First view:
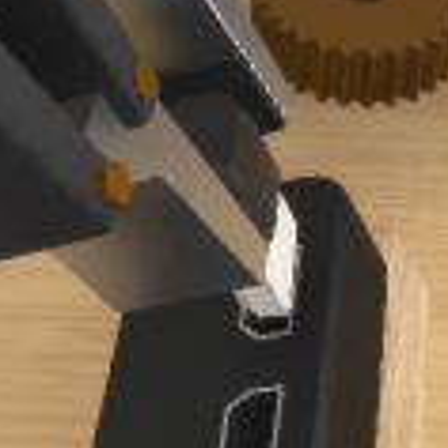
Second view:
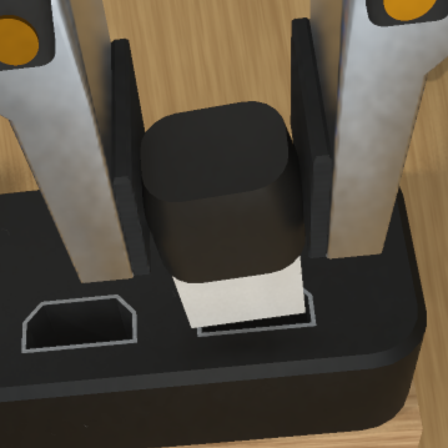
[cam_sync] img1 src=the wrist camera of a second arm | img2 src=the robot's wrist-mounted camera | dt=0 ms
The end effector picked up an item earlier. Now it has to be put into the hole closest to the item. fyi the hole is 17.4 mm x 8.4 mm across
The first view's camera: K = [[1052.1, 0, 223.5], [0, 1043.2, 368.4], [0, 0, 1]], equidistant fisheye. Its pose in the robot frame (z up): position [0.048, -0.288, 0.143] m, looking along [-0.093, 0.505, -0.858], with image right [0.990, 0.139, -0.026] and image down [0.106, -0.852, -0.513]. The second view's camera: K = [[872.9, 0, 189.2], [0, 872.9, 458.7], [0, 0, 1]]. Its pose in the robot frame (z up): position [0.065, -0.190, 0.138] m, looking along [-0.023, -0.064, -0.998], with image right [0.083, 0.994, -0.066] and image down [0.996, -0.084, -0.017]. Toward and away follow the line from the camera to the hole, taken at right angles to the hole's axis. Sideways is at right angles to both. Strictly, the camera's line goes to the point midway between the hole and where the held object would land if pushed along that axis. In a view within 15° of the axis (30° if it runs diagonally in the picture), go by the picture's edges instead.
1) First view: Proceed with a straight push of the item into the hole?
No. Tilt the item's back end 3° left and 8° away from the camera, pivoting on its tip. Move the item 2 mm left and 3 mm away from the camera. Then push it straight in.
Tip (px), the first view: (269, 272)
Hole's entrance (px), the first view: (269, 292)
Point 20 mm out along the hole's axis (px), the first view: (218, 220)
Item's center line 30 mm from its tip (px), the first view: (205, 160)
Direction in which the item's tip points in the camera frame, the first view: [0.33, 0.45, 0.83]
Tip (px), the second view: (245, 297)
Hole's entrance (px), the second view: (254, 306)
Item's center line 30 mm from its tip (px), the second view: (218, 176)
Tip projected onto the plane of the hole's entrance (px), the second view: (247, 323)
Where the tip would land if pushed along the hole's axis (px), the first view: (286, 296)
